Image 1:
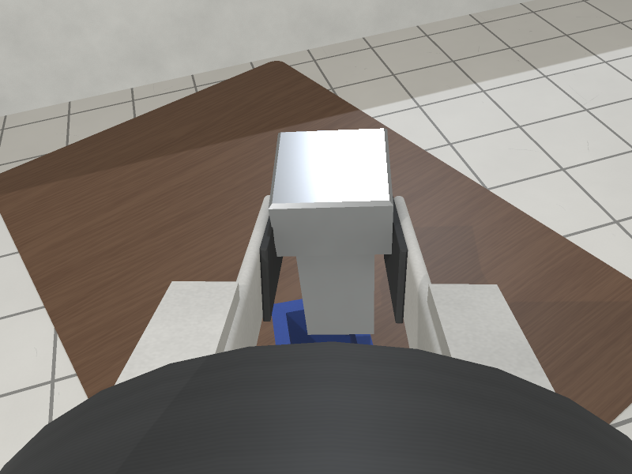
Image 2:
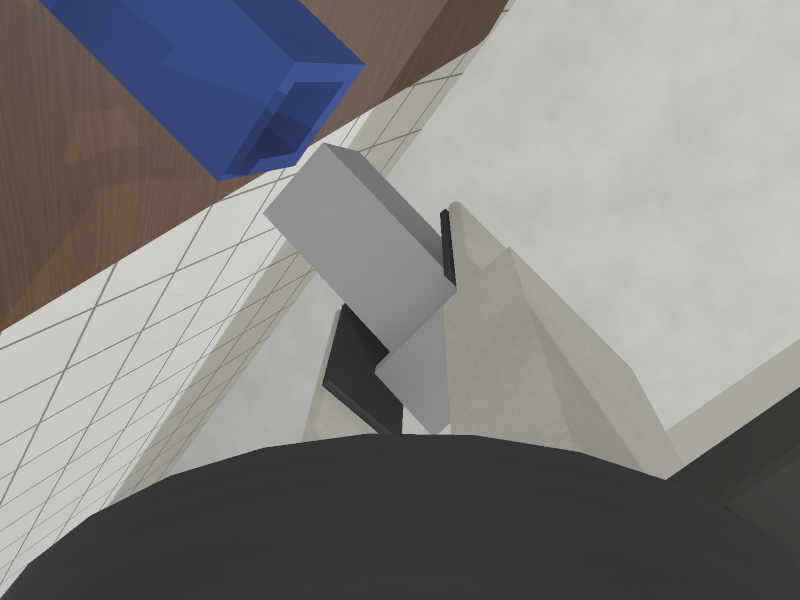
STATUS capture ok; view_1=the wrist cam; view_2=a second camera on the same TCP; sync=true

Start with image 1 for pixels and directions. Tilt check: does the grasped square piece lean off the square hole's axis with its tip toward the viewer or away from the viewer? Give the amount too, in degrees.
3° away
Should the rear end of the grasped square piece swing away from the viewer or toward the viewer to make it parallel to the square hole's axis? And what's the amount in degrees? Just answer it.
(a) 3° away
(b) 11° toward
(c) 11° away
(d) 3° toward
a
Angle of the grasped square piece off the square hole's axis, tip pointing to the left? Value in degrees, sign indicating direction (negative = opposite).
1
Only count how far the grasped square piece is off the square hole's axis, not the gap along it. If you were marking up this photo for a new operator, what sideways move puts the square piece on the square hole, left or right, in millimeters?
Left, 8 mm
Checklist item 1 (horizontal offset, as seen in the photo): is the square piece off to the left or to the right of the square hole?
Right
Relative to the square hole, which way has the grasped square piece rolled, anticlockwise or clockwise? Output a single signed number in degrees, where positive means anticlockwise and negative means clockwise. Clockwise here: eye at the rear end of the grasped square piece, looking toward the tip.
-11
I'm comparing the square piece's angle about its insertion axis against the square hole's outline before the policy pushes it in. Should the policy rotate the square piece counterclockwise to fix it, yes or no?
Yes.
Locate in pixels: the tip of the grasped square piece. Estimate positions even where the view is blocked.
(340, 307)
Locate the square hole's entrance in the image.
(321, 332)
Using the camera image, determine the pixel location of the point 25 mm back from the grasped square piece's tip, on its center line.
(337, 261)
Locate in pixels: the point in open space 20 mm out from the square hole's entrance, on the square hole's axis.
(316, 297)
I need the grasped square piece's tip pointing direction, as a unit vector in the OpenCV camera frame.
[0.07, 0.68, 0.73]
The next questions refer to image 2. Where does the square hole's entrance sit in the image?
(294, 120)
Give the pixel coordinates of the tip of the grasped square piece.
(312, 181)
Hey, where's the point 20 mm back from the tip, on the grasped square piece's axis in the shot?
(366, 238)
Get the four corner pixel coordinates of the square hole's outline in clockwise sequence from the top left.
(294, 82), (344, 81), (294, 153), (242, 162)
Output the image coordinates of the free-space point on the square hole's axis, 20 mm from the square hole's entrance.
(351, 176)
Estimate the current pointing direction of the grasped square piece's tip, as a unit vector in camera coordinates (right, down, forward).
[-0.68, -0.72, 0.14]
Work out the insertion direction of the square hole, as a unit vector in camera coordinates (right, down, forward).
[-0.70, -0.70, 0.10]
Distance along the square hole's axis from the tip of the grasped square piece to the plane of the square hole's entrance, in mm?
13 mm
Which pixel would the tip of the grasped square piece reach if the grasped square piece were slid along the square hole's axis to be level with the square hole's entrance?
(277, 145)
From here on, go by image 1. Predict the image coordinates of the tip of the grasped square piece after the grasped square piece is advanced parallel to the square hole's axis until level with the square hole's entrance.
(343, 329)
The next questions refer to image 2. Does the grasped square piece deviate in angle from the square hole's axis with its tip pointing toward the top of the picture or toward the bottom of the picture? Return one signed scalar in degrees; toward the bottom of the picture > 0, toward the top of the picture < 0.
-2
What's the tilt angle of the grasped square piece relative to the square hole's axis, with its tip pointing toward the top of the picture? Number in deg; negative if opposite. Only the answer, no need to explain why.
2
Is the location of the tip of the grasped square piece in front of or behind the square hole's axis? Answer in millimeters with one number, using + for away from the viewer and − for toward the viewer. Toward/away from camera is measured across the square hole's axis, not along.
3
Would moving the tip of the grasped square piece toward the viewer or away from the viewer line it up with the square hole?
toward
